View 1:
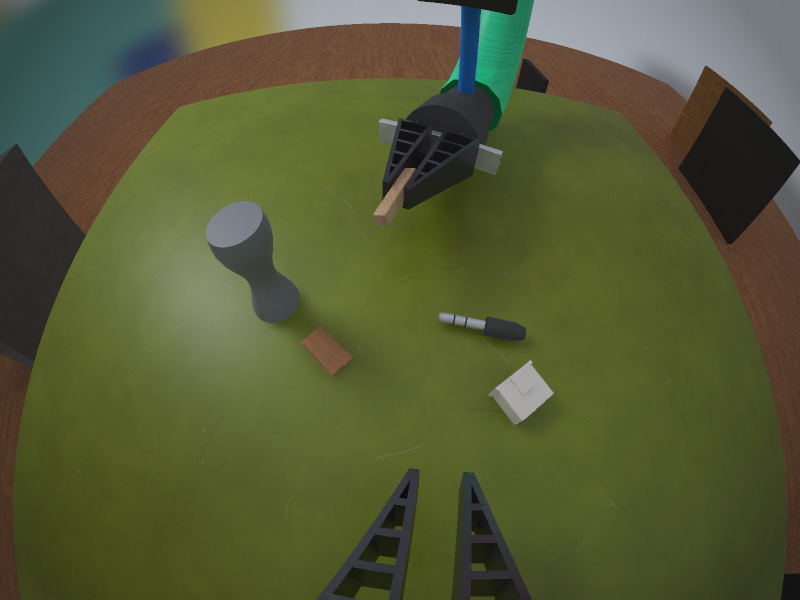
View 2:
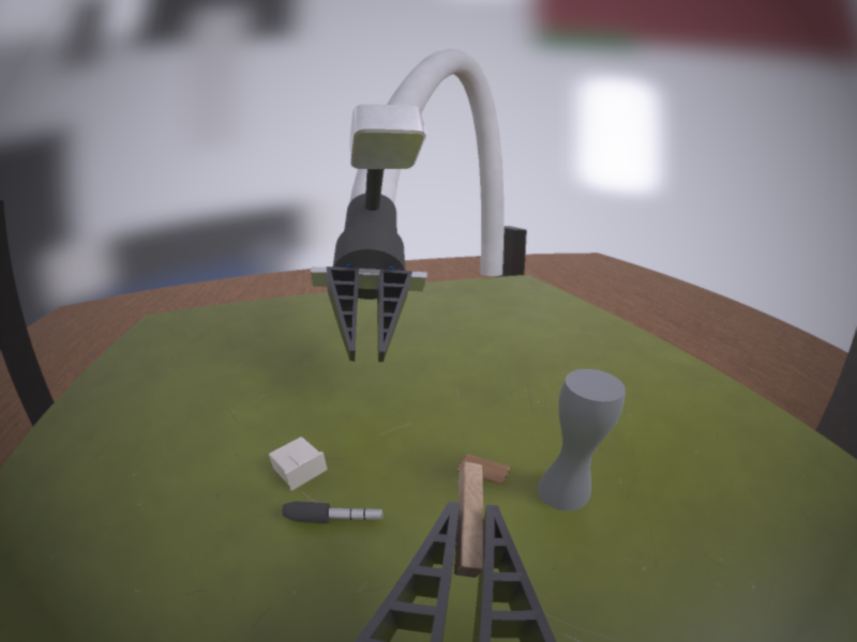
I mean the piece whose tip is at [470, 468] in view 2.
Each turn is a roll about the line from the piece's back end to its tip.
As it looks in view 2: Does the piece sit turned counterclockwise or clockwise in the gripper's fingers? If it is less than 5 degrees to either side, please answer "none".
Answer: clockwise

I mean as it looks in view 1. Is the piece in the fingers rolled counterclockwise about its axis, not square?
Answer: yes

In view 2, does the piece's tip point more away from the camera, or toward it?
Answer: away
